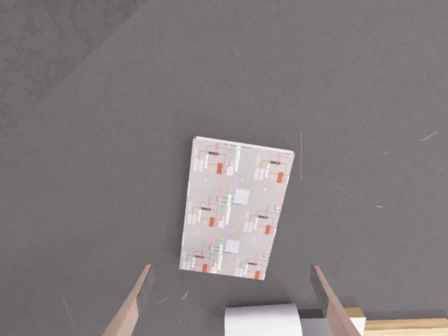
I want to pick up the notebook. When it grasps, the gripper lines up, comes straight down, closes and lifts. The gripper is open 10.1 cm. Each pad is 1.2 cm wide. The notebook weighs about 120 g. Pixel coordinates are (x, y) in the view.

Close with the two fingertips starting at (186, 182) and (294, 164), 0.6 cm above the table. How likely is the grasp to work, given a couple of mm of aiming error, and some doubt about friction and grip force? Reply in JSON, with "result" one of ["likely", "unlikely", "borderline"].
{"result": "borderline"}
